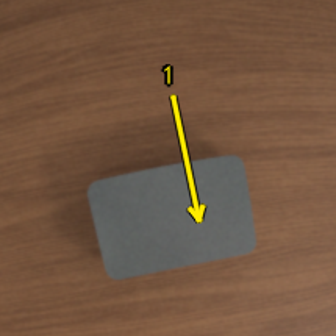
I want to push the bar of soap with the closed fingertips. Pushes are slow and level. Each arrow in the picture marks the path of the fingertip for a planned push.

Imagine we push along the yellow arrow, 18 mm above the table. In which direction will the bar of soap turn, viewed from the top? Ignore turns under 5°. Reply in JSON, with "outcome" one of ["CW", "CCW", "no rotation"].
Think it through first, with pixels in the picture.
The push goes from (173, 96) to (199, 219).
In the picture, it goes mostly down.
The center of mass is at (172, 215).
The push's line passes right of the center of mass.
Pushing down, right of the center of mass, turns it clockwise.
Answer: {"outcome": "CW"}
